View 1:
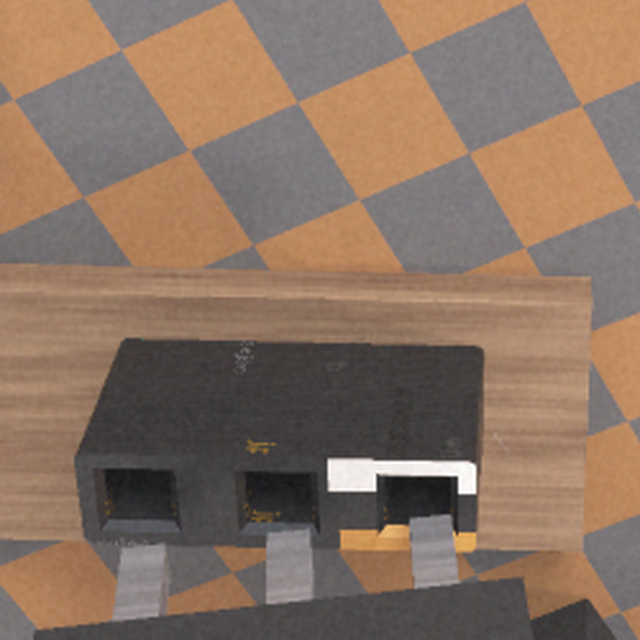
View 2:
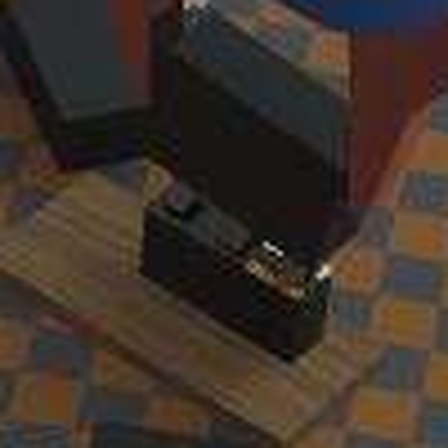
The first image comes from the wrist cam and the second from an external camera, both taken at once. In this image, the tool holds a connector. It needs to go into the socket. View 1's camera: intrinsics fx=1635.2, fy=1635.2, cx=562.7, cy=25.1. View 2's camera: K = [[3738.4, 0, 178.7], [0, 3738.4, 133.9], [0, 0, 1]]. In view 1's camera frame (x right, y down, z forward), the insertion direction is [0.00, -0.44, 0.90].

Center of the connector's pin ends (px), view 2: (234, 240)
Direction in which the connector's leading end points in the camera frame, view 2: [-0.17, 0.66, 0.73]
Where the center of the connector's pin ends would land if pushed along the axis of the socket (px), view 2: (233, 249)
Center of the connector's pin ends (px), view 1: (290, 547)
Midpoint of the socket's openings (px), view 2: (237, 237)
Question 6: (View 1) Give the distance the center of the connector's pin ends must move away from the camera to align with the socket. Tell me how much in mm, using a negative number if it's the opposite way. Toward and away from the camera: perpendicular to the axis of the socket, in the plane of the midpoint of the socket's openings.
-2.4
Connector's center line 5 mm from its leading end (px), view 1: (289, 590)
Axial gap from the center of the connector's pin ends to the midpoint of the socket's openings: 2.2 mm
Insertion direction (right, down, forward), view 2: [-0.06, 0.74, 0.67]
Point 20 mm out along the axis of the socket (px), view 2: (246, 152)
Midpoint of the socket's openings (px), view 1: (277, 503)
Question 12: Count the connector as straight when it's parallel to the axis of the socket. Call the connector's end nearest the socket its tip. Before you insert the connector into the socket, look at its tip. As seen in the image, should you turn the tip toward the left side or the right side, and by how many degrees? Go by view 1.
The right side, 8 degrees
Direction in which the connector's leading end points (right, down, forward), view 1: [-0.15, -0.44, 0.89]
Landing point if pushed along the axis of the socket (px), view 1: (293, 528)
